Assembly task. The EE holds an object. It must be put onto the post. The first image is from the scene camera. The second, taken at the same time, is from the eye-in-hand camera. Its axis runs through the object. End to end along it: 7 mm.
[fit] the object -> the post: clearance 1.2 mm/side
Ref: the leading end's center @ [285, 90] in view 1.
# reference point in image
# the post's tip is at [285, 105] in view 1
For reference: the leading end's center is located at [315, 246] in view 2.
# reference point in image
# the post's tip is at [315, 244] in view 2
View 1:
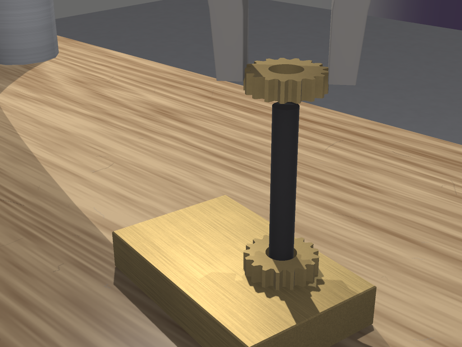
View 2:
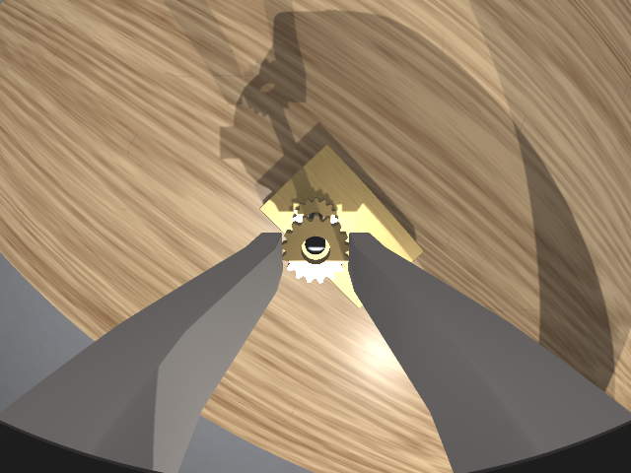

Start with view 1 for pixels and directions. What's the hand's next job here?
It's lined up and straight, so push it straight on.

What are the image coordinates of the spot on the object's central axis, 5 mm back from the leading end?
[286, 75]

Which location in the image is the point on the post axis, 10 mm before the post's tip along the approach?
[286, 76]

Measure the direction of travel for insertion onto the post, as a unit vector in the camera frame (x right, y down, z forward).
[0.00, 0.91, 0.42]

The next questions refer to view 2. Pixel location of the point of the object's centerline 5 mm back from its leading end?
[315, 249]

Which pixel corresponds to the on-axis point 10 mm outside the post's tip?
[315, 250]

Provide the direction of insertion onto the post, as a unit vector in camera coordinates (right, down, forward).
[0.00, -0.22, 0.98]

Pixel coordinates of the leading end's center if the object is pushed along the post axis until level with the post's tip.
[315, 243]

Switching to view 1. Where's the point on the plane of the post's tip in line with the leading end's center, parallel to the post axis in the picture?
[285, 106]

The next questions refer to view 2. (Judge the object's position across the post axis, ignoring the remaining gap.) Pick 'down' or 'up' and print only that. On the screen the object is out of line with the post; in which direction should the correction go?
down
